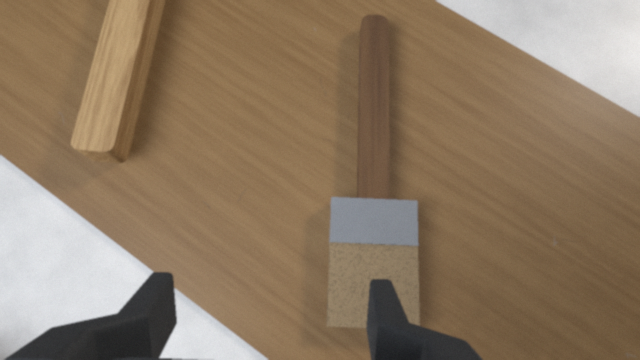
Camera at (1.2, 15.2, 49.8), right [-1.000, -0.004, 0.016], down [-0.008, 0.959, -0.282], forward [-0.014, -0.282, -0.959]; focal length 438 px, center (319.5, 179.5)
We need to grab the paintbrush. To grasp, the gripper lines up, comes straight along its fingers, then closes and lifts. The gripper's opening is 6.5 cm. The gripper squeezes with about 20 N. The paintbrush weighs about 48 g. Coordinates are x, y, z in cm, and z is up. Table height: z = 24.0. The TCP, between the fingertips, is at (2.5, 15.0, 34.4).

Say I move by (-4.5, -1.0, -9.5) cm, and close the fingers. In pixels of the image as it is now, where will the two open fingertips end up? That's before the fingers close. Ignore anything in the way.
(310, 285) and (428, 288)

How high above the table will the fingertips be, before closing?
1.0 cm

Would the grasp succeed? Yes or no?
Yes
